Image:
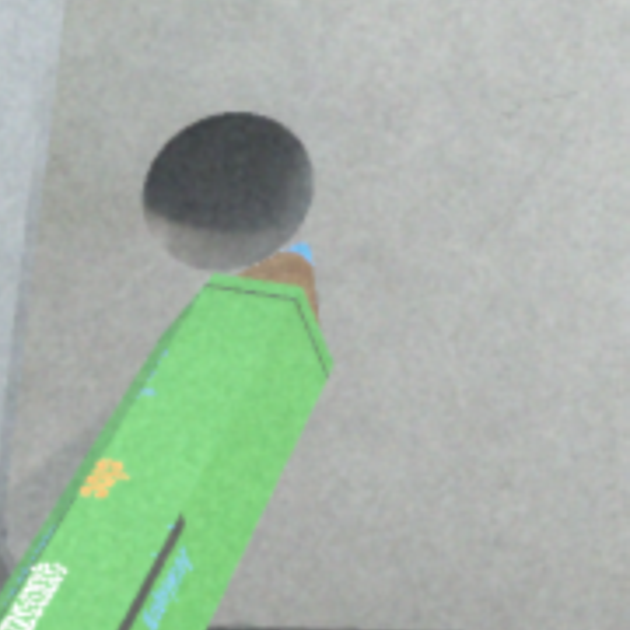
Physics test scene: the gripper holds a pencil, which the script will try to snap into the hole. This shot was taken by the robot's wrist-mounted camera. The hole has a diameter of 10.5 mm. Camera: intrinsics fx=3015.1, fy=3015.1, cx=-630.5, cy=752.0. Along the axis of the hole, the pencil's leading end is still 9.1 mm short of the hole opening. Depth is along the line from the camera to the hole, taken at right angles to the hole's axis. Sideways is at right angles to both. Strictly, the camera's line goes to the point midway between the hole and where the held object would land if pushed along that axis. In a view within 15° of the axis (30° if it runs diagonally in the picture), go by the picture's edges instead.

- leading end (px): [301, 250]
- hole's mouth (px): [227, 192]
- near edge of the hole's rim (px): [193, 122]
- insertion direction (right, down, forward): [0.07, -0.52, 0.85]
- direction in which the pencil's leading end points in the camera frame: [0.42, -0.45, 0.79]
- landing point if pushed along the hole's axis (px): [274, 196]
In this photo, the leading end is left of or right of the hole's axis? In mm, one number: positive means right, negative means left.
2.4
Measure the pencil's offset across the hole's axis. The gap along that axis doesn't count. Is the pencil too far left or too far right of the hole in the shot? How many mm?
Right, 2.4 mm
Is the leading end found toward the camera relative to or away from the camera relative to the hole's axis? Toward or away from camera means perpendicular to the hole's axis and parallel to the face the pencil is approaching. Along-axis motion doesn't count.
away
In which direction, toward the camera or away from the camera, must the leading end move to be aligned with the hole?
toward
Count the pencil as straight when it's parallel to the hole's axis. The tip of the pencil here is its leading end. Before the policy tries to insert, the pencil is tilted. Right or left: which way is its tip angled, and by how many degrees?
Right, 17 degrees
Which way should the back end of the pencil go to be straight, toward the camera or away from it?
Away from the camera, by 12°.
